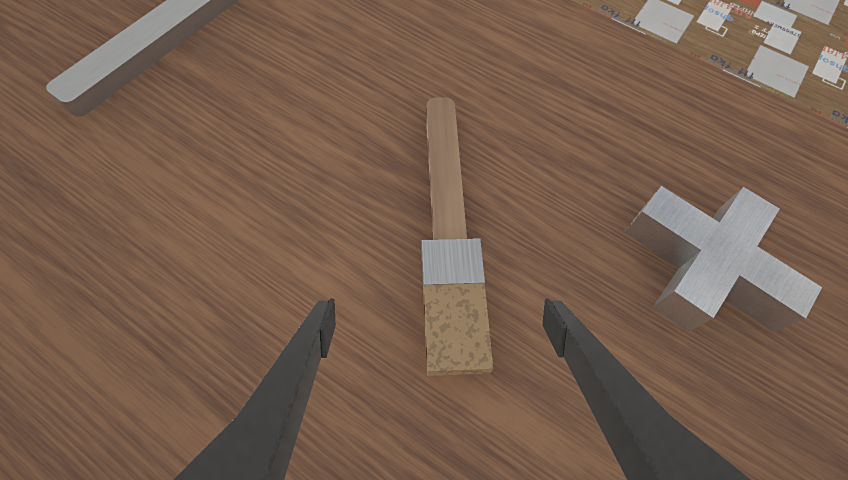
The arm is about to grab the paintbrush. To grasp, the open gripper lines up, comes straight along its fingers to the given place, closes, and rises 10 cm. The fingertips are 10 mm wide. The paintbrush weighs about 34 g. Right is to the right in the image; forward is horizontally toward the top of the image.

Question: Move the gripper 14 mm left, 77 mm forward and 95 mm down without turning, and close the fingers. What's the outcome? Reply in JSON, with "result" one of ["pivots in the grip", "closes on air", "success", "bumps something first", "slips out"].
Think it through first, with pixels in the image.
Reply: Open fingertips: [341, 233] and [464, 234]
Their height above the table: 7 mm
Way in: a finger hits the paintbrush at [468, 249].
Answer: {"result": "bumps something first"}

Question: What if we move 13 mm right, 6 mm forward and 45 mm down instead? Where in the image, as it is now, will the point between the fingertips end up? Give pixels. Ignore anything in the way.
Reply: [463, 331]

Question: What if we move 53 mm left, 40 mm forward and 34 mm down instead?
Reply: [309, 245]
